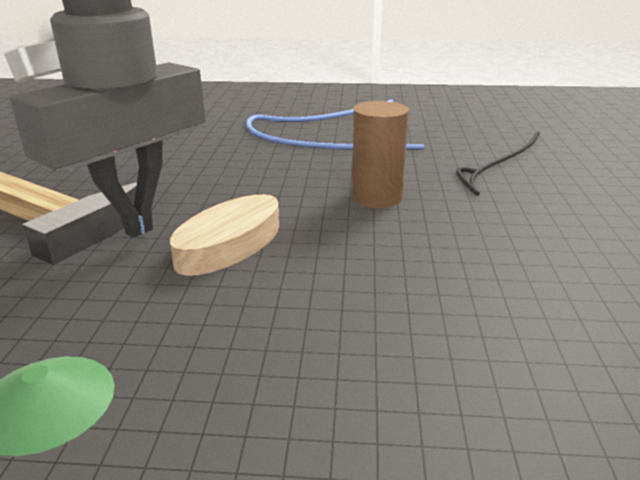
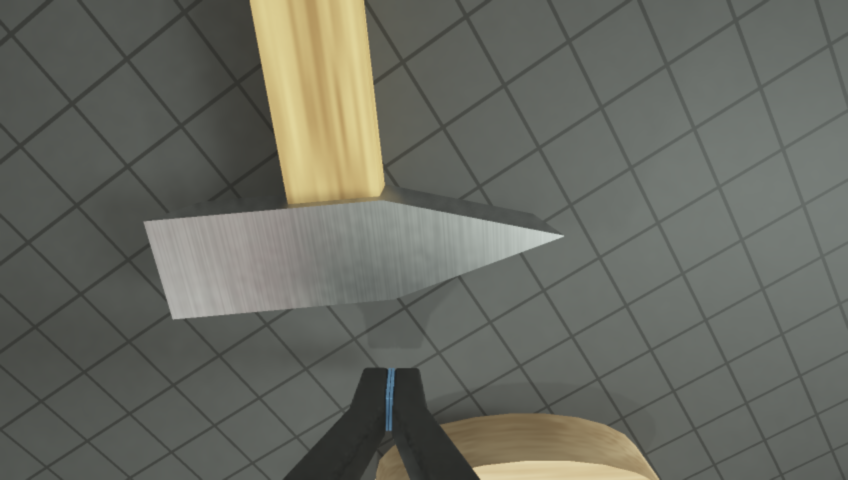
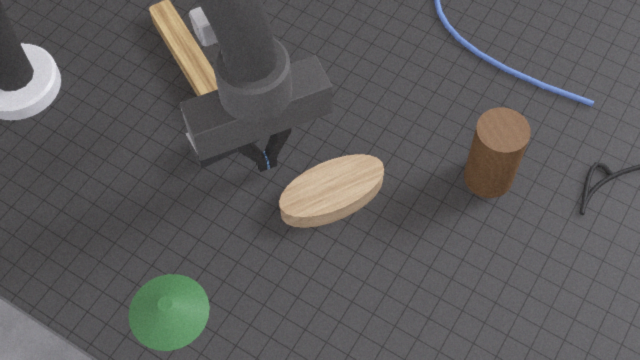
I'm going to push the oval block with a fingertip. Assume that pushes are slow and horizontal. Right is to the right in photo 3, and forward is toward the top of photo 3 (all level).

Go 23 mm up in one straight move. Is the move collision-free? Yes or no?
Yes
